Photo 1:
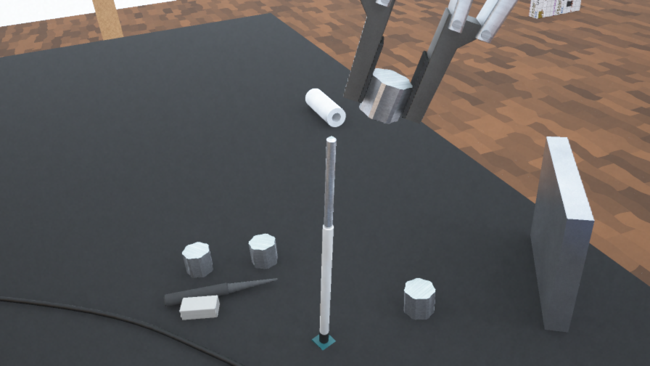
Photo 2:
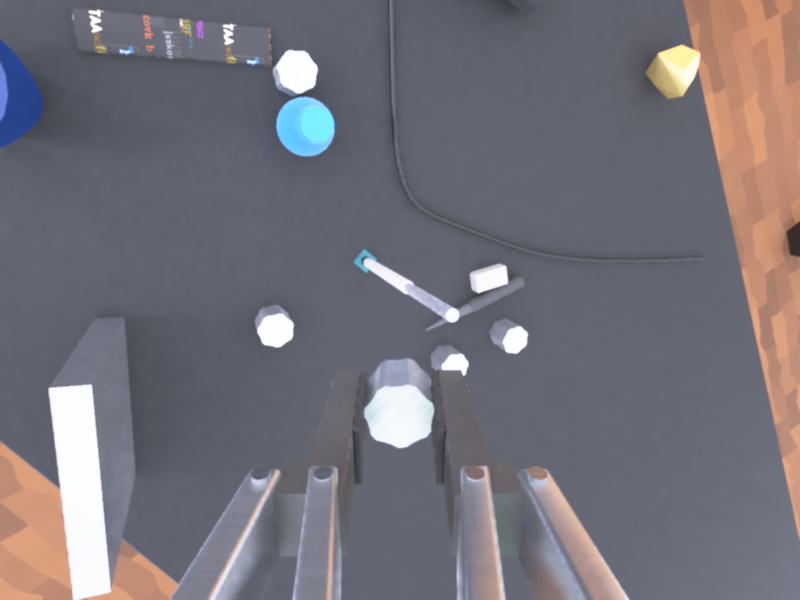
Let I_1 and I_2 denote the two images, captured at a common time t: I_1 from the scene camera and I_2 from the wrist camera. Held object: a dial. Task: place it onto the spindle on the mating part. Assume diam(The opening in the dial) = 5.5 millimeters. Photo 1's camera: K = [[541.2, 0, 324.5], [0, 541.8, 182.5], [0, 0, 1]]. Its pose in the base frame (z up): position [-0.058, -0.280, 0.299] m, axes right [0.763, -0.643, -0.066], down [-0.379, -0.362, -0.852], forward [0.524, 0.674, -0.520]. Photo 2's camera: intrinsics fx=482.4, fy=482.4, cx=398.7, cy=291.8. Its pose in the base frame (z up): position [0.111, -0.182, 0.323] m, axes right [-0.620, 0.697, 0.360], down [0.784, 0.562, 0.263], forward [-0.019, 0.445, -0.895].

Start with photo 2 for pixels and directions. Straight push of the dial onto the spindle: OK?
No. Swing the dial's rear end 15 deg to the right and 5 deg toward the top of the picture, pivoting on its leading end. Move the dial 22 mm to the right and 24 mm toward the top of the picture. Then guide it straight on.
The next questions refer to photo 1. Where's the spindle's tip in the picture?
x=331, y=137
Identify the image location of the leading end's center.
x=378, y=112
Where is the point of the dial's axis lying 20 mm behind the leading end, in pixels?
x=391, y=80
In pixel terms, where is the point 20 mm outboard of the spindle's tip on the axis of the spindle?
x=332, y=104
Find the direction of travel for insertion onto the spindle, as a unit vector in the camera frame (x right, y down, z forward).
[-0.02, 0.79, 0.61]
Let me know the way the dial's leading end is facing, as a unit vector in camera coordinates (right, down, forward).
[-0.29, 0.78, 0.55]
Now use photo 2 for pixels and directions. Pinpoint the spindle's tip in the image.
x=453, y=316
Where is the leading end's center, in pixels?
x=399, y=386
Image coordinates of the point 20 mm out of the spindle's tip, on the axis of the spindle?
x=475, y=329
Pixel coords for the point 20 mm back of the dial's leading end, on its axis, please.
x=399, y=414
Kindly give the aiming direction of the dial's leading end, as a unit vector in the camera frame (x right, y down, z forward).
[0.00, -0.27, 0.96]
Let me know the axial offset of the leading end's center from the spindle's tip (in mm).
4 mm
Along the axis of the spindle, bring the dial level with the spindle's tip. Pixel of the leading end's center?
x=396, y=382
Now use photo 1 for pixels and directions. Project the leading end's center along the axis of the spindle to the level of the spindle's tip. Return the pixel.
x=377, y=119
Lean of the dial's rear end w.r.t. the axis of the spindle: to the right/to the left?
Right
